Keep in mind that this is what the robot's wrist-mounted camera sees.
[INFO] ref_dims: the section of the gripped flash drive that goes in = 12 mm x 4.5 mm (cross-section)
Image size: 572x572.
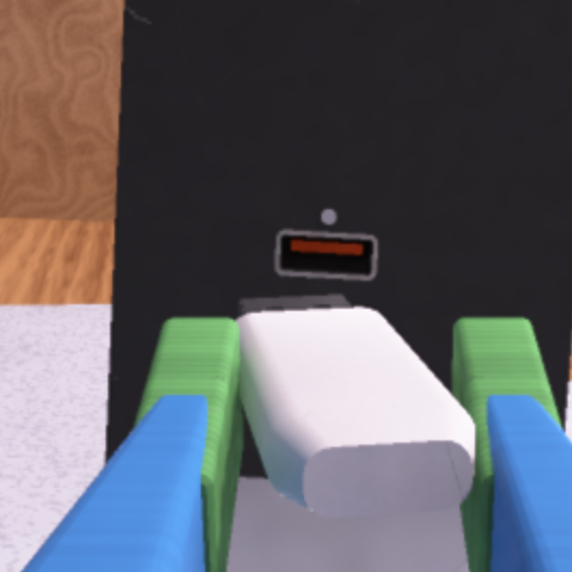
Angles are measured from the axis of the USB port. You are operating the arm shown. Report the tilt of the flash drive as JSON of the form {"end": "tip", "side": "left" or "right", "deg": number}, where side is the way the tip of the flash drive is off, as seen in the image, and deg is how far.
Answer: {"end": "tip", "side": "left", "deg": 9.6}
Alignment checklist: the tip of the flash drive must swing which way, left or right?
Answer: right
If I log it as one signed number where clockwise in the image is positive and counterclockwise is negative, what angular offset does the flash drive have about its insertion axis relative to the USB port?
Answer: -4.0°
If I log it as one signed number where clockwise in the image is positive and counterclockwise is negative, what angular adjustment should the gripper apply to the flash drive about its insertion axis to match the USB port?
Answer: 4.0°
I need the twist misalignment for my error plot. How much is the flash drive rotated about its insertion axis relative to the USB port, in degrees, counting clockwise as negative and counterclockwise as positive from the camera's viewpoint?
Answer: 4.0°
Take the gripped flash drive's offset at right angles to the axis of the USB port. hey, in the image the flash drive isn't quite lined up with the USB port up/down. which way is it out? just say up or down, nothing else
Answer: down
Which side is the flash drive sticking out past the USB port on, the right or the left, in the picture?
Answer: left
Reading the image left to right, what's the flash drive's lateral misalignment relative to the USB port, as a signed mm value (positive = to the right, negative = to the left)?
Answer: -4 mm
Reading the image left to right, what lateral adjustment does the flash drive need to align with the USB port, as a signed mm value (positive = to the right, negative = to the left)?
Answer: +4 mm
